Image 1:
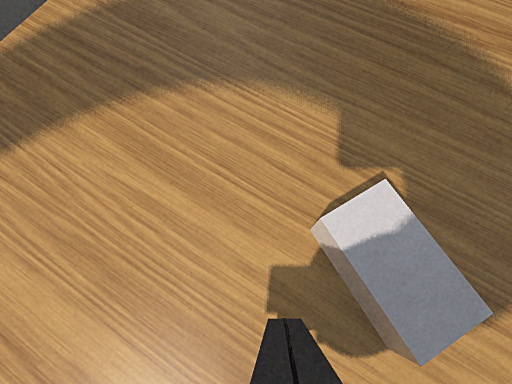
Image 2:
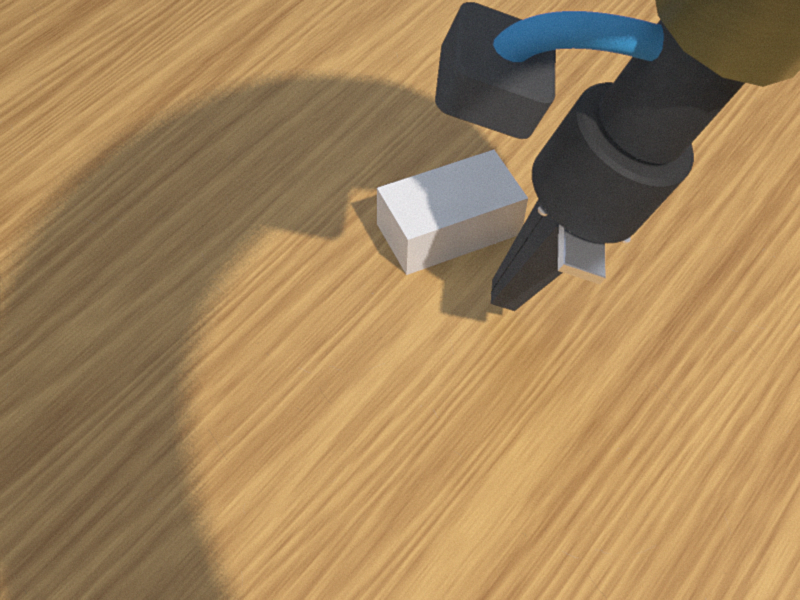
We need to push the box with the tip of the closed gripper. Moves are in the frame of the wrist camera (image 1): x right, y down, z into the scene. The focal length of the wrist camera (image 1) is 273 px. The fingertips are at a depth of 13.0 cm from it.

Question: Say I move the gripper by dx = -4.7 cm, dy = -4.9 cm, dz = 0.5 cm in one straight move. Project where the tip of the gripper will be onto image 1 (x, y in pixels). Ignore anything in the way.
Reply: (188, 226)

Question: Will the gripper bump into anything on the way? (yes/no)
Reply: no
